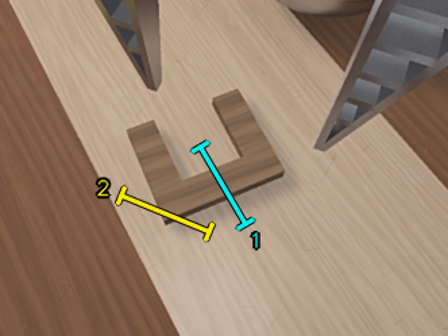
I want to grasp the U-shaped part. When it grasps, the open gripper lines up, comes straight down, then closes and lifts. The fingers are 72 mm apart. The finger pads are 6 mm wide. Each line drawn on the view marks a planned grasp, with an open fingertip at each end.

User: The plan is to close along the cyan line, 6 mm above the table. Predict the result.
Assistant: It's held firmly, and lifts cleanly.
